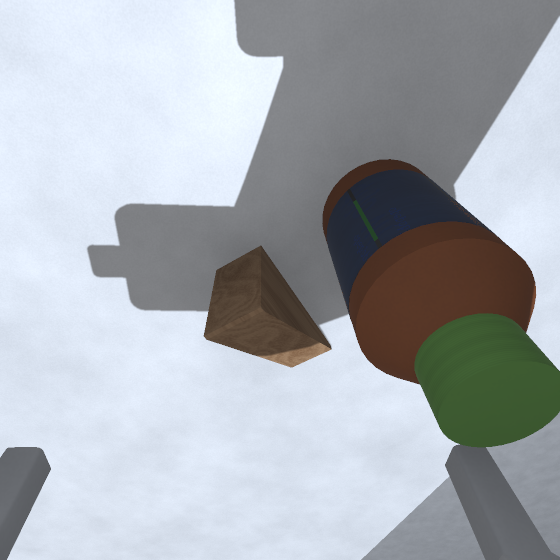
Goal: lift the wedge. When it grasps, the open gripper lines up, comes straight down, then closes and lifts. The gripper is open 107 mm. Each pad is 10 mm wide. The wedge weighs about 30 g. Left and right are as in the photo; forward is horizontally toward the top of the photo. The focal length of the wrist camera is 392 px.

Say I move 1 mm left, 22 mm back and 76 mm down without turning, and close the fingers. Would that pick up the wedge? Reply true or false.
false

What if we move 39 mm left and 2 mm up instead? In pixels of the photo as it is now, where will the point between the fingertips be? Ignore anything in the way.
[103, 469]

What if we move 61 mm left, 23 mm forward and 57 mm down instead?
[80, 277]
